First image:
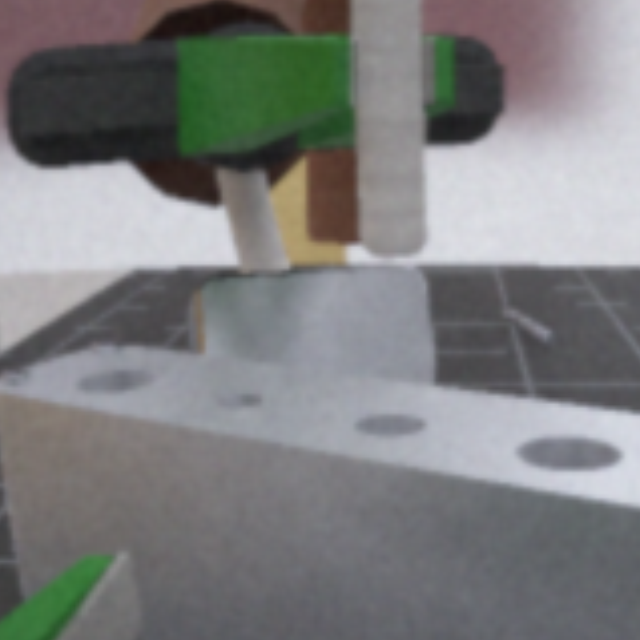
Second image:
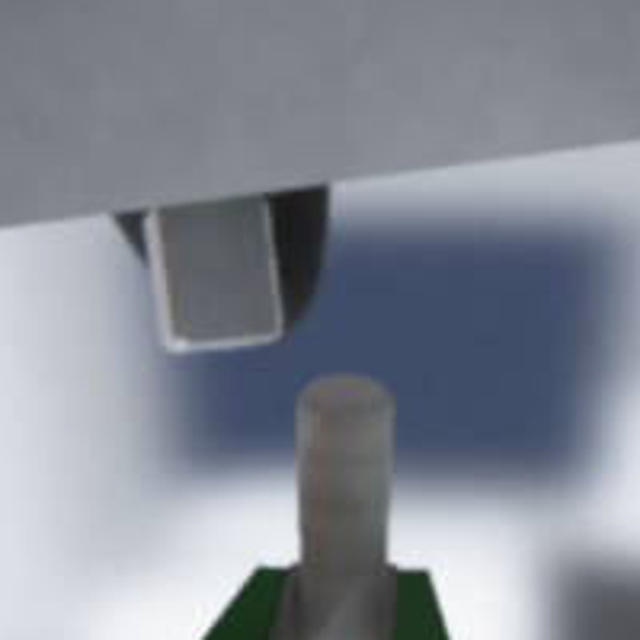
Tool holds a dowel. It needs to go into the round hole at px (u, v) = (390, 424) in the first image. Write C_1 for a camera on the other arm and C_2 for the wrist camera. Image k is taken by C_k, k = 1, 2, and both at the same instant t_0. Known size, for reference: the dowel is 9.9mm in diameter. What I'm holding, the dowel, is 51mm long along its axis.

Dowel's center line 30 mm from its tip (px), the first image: (387, 53)
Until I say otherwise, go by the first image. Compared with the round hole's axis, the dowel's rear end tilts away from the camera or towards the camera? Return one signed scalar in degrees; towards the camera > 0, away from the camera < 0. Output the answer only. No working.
-1
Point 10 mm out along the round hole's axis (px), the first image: (389, 356)
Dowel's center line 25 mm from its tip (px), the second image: (343, 595)
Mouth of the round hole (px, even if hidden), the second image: (304, 147)
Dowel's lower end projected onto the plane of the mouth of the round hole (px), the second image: (337, 164)
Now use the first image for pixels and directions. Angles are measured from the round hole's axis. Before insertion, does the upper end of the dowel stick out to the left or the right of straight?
left
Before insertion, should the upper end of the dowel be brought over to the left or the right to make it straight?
right
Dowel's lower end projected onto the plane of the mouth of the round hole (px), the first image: (396, 397)
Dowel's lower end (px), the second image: (345, 384)
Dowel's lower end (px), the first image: (395, 255)
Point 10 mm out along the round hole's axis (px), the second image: (309, 242)
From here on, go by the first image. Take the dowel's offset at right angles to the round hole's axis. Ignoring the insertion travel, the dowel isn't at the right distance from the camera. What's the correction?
Bring it closer to the camera.
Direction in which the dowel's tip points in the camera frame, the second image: [0.05, -0.92, -0.38]
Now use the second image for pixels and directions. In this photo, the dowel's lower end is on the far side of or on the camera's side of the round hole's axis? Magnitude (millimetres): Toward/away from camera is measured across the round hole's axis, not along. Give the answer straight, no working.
Camera's side, 13.2 mm
